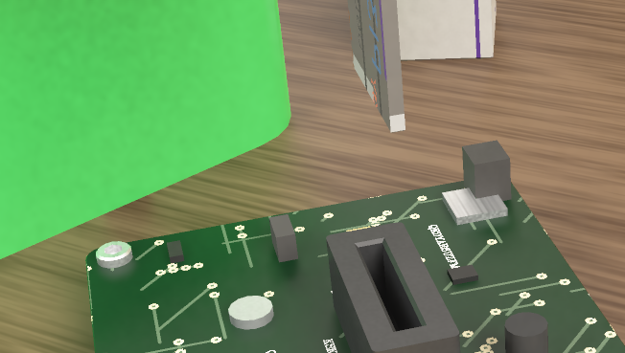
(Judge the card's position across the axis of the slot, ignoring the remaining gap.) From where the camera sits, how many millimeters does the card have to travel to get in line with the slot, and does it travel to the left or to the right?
0.8 mm, to the left
